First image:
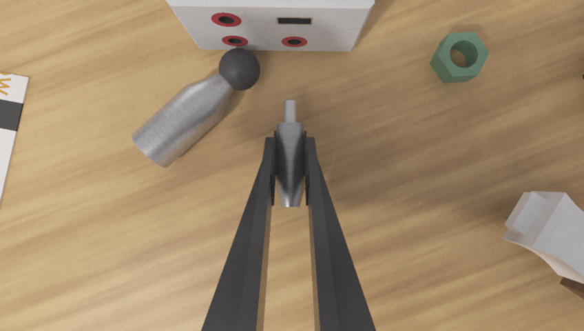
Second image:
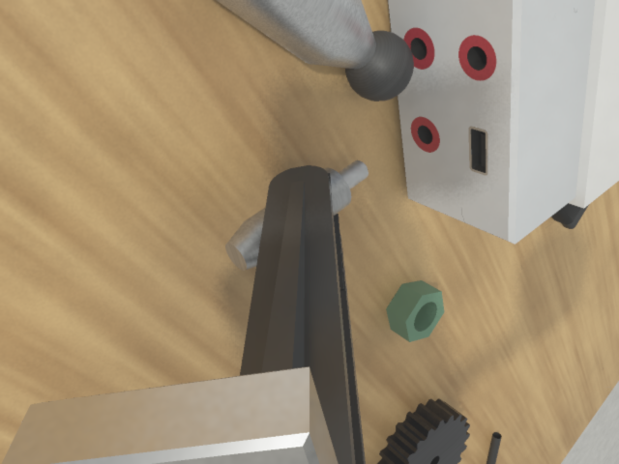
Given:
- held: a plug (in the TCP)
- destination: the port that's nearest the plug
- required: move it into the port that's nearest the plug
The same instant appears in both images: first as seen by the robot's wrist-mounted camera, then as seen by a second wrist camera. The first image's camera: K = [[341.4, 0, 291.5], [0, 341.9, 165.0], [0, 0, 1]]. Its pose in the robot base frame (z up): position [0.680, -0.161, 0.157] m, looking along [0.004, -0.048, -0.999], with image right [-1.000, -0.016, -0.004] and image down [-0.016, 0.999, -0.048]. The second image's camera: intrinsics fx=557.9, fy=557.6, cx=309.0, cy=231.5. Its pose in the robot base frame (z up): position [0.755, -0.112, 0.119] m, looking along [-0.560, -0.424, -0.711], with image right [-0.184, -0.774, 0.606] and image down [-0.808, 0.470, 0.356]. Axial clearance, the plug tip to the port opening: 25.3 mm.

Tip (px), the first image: (290, 100)
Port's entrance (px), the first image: (294, 41)
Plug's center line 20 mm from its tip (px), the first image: (290, 147)
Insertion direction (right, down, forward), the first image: [0.02, -1.00, 0.05]
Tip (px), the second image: (362, 167)
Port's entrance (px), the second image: (425, 134)
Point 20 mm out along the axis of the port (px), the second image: (375, 163)
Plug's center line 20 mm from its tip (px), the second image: (310, 204)
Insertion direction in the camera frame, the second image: [0.77, -0.47, 0.42]
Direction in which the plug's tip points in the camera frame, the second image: [0.70, -0.52, 0.49]
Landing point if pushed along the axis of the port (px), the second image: (426, 131)
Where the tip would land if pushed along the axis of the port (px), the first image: (291, 41)

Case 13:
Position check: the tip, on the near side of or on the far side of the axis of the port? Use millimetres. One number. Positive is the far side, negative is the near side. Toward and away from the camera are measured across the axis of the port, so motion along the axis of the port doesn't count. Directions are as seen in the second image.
-1.4

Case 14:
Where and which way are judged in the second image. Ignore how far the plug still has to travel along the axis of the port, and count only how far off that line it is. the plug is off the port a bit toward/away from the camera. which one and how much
toward, 1.4 mm

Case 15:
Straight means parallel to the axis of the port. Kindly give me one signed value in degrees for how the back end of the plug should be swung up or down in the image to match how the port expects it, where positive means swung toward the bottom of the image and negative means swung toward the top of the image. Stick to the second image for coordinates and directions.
-4°

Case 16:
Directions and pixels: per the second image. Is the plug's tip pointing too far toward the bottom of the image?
No

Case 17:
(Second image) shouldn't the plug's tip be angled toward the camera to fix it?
yes

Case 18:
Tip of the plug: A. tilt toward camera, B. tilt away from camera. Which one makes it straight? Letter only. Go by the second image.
A

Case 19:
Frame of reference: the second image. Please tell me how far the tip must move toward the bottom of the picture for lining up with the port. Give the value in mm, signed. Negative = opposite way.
+0.7

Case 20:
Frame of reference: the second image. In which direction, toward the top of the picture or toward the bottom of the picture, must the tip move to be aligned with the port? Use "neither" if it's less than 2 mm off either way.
neither
